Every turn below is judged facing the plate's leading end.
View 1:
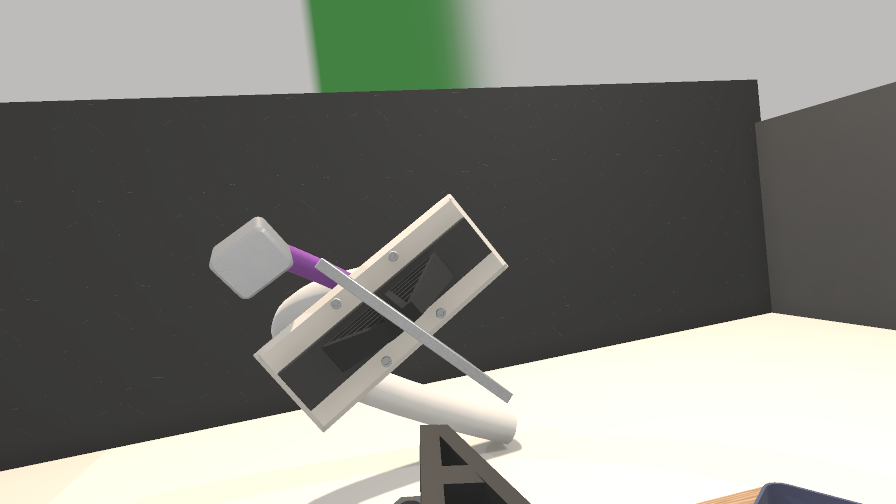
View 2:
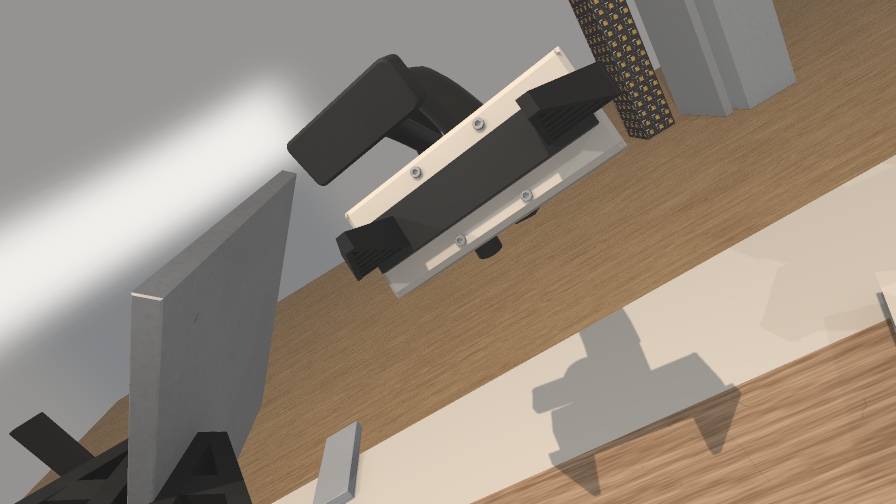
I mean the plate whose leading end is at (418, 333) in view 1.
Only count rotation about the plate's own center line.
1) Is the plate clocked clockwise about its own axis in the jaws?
No
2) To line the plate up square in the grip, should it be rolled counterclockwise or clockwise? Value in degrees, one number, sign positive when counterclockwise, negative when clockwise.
-13.8
